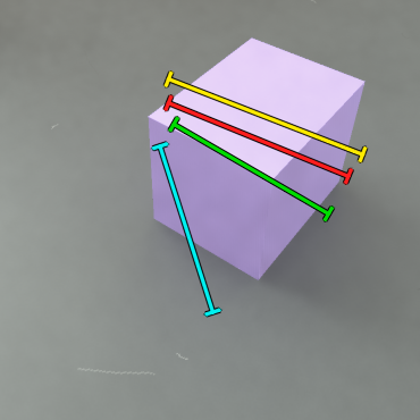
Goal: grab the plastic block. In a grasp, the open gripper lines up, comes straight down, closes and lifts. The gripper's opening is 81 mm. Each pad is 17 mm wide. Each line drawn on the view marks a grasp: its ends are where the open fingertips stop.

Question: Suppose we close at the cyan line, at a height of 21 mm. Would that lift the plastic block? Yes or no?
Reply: No
